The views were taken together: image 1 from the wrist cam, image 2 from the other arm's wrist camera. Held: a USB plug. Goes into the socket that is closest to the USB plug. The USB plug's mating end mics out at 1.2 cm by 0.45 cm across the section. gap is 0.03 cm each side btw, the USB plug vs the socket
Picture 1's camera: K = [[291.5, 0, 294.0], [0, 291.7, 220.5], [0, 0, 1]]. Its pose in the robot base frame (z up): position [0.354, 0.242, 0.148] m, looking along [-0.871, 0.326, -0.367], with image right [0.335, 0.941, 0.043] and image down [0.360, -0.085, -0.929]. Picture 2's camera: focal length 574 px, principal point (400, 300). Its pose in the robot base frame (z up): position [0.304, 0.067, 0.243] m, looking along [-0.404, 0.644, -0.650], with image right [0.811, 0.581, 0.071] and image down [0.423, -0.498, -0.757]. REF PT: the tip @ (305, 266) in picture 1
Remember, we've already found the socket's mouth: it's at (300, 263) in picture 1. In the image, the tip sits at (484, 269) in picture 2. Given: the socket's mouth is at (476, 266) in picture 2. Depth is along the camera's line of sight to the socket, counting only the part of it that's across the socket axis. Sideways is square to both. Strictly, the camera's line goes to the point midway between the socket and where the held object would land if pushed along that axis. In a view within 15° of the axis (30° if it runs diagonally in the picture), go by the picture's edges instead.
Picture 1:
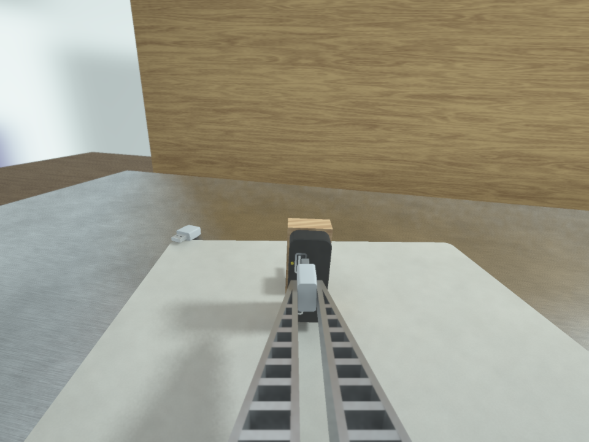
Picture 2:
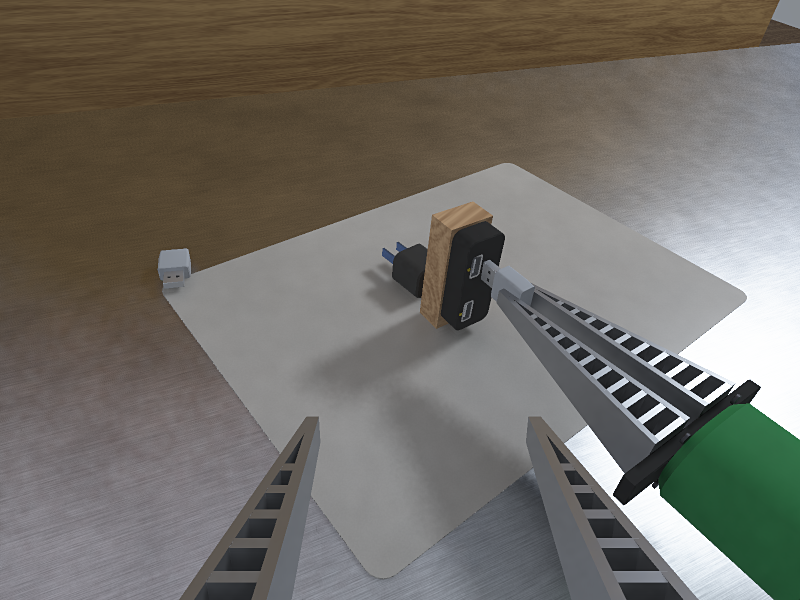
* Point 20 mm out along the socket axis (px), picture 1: (301, 280)
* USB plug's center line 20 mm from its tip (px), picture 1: (306, 285)
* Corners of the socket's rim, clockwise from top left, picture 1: (297, 254), (305, 254), (304, 272), (296, 271)
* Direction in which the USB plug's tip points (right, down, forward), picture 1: [0.00, -0.37, 0.93]
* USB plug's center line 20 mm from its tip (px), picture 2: (509, 289)
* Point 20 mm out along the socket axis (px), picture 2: (500, 286)
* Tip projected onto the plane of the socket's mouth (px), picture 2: (479, 265)
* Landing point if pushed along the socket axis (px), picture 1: (304, 263)
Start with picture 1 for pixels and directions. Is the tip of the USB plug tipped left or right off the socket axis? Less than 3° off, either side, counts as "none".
none
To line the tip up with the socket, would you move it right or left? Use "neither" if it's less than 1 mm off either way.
Left
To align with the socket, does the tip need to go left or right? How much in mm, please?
3 mm left
